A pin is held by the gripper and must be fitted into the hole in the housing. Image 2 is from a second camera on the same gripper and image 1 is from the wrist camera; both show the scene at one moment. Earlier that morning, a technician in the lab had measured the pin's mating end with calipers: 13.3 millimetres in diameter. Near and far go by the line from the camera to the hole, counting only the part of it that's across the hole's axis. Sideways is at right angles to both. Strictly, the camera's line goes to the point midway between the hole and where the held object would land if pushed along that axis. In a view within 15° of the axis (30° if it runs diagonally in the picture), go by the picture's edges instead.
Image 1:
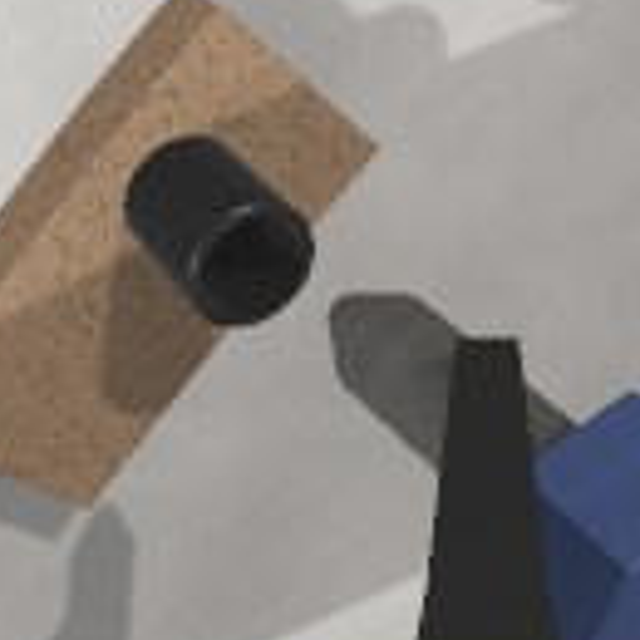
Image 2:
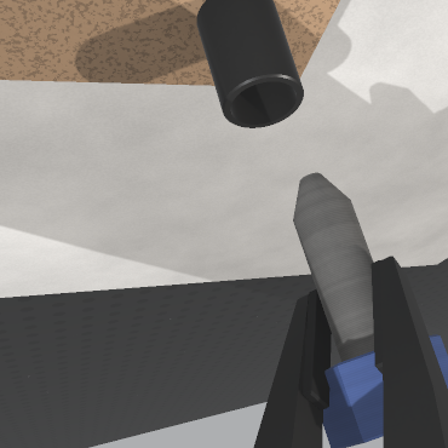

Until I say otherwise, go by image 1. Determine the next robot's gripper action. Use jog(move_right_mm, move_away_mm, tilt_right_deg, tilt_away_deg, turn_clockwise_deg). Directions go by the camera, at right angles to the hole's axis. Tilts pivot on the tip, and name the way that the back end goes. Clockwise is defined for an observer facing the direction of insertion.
jog(-4.3, 2.2, -3, -1, 0)
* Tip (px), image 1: (345, 311)
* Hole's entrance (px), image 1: (253, 268)
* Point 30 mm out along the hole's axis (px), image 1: (370, 389)
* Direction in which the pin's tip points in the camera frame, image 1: [-0.63, -0.56, 0.55]
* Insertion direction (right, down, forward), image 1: [-0.58, -0.58, 0.57]
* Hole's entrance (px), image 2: (264, 104)
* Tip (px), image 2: (310, 178)
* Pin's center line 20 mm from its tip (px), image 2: (340, 262)
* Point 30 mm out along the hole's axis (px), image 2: (301, 223)
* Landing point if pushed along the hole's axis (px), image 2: (285, 99)
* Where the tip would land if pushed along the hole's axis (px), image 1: (268, 235)
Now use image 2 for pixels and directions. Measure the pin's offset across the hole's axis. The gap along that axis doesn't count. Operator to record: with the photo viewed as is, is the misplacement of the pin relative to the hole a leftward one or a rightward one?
Rightward
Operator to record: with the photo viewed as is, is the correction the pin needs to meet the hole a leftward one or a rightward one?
Leftward
